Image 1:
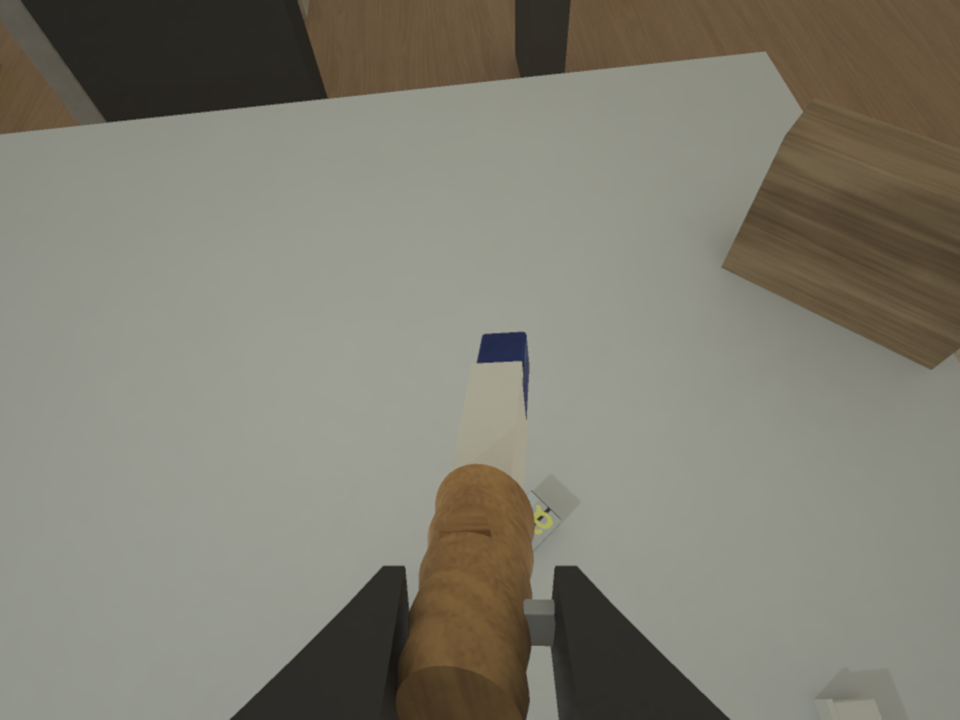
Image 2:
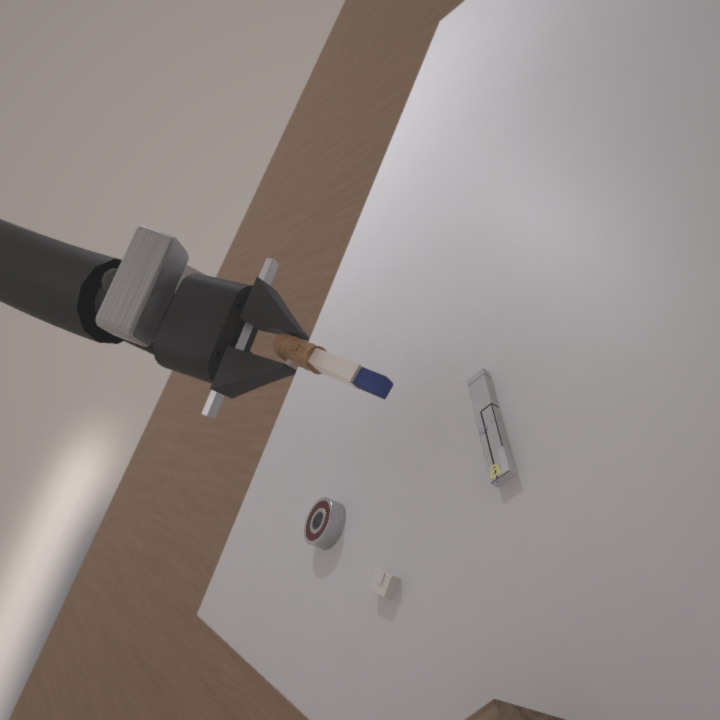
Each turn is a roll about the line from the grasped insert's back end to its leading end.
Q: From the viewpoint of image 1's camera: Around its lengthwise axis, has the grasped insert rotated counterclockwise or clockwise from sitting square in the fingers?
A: counterclockwise

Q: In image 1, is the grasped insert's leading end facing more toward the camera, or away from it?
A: away

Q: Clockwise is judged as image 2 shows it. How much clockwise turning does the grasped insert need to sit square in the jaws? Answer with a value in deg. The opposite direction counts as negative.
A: -7
